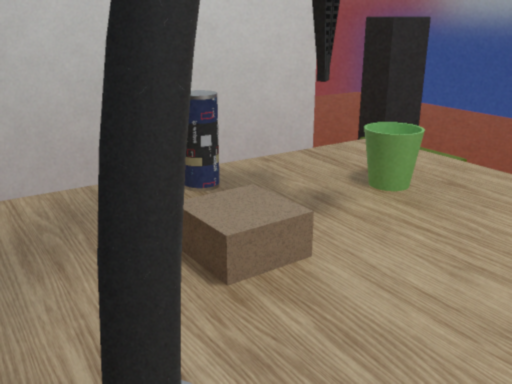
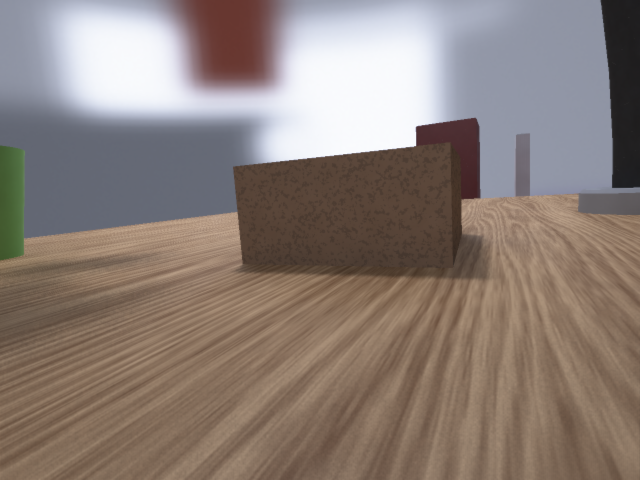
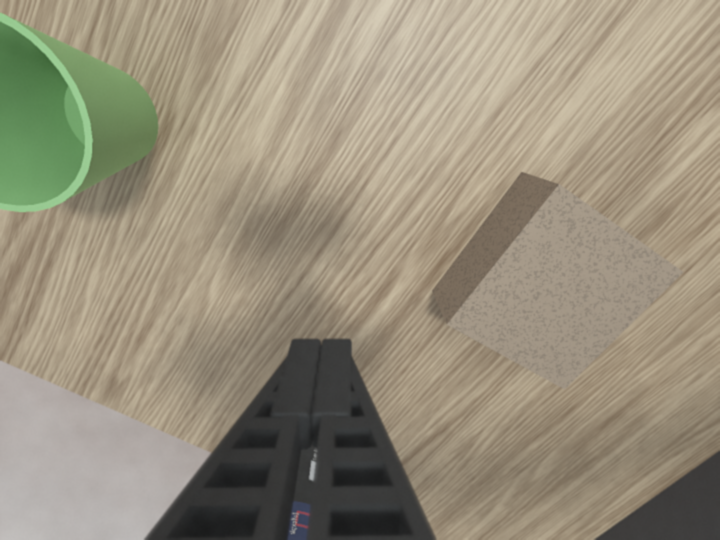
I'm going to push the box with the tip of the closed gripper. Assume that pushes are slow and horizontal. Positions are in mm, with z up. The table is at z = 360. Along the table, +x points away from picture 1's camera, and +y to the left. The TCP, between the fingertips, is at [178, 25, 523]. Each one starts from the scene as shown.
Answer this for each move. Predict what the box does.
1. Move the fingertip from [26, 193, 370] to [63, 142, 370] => It slides, and turns clockwise by about 15° (seen from above).
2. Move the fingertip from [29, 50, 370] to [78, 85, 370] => It slides, and turns counterclockwise by about 30° (seen from above).
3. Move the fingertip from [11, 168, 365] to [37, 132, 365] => It slides, and turns counterclockwise by about 10° (seen from above).
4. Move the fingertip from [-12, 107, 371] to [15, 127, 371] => It slides, and turns clockwise by about 10° (seen from above).
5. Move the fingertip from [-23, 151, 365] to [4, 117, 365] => It slides, and turns counterclockwise by about 20° (seen from above).
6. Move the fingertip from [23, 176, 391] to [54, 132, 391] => It slides along with almost no turn.
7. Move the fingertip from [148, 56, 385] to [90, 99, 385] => It slides along with almost no turn.
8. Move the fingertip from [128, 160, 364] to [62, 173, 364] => It slides, and turns counterclockwise by about 25° (seen from above).
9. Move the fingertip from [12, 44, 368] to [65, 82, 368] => It slides, and turns counterclockwise by about 25° (seen from above).
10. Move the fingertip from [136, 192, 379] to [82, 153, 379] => It slides, and turns counterclockwise by about 15° (seen from above).
